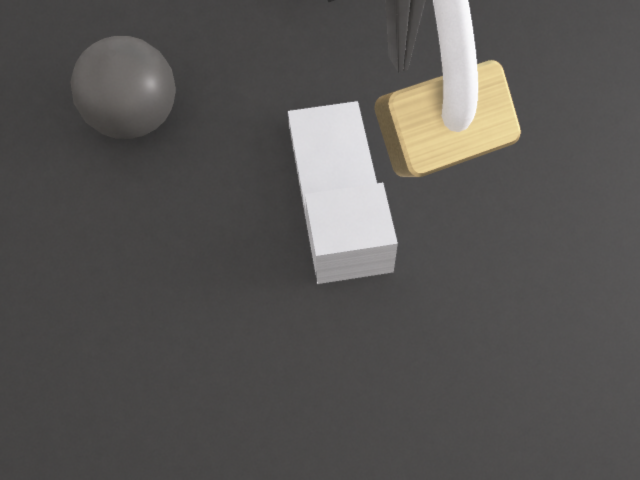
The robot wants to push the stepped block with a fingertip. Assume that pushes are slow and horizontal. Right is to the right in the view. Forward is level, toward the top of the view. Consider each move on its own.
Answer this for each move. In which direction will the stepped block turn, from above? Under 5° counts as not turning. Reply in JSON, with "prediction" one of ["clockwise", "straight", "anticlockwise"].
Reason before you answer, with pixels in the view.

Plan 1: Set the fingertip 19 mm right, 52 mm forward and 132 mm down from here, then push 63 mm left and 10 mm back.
Center of mass: [342, 200]
Path: [408, 128] to [323, 140]
Looking along the push, its line passes 59 mm right of the center of mass.
Pushing on the right turns it counterclockwise.
Answer: {"prediction": "anticlockwise"}

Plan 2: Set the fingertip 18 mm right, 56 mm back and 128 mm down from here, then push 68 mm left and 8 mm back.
Center of mass: [342, 200]
Path: [416, 254] to [316, 266]
Looking along the push, its line passes 46 mm left of the center of mass.
Pushing on the left turns it clockwise.
Answer: {"prediction": "clockwise"}

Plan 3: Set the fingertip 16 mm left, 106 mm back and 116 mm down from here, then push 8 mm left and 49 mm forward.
Center of mass: [342, 200]
Path: [368, 315] to [353, 248]
The line of the push goes through the center of mass.
That leaves almost no lever to turn it.
Answer: {"prediction": "straight"}

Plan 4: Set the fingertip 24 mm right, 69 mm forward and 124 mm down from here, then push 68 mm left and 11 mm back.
Center of mass: [342, 200]
Path: [414, 104] to [324, 116]
Looking along the push, its line passes 75 mm right of the center of mass.
Pushing on the right turns it counterclockwise.
Answer: {"prediction": "anticlockwise"}

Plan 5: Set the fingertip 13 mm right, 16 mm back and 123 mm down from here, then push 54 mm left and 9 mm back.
Center of mass: [342, 200]
Path: [405, 200] to [328, 211]
Looking along the push, its line passes 7 mm left of the center of mass.
Pushing on the left turns it clockwise.
Answer: {"prediction": "clockwise"}

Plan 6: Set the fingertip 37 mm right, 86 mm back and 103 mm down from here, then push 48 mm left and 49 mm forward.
Center of mass: [342, 200]
Path: [451, 277] to [373, 211]
The line of the push goes through the center of mass.
The fingertip meets that side 55° from head-on, so it slides along it, and the force ends up left of the center of mass.
That turns it clockwise.
Answer: {"prediction": "clockwise"}
